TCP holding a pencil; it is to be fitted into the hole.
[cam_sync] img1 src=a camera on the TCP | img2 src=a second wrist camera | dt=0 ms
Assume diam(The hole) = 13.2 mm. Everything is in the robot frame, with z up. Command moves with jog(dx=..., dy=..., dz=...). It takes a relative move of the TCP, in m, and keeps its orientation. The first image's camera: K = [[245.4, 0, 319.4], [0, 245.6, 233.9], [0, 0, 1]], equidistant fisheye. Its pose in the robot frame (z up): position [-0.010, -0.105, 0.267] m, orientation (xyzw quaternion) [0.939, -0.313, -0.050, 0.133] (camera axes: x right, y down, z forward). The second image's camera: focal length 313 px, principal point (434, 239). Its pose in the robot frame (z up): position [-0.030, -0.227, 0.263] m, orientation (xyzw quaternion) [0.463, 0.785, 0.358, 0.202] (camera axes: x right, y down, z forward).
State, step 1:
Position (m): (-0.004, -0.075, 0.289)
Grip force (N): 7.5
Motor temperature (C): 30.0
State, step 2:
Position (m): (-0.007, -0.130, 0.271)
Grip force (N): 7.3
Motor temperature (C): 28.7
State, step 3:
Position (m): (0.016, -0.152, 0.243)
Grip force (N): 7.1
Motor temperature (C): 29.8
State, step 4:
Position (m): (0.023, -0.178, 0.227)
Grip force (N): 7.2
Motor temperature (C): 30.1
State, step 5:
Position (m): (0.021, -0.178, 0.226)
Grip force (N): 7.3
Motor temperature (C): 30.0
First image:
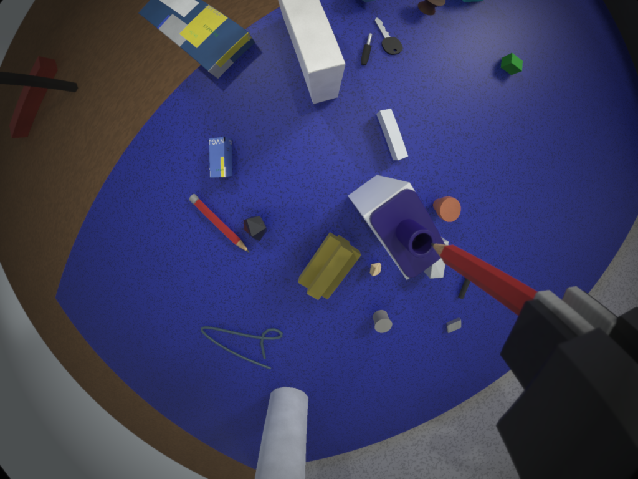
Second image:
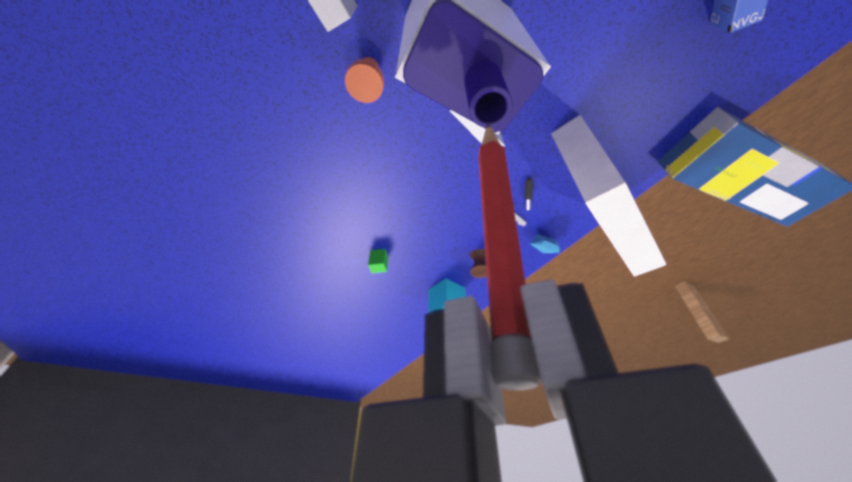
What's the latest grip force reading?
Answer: 7.3 N

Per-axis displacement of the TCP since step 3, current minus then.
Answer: (0.005, -0.026, -0.017)
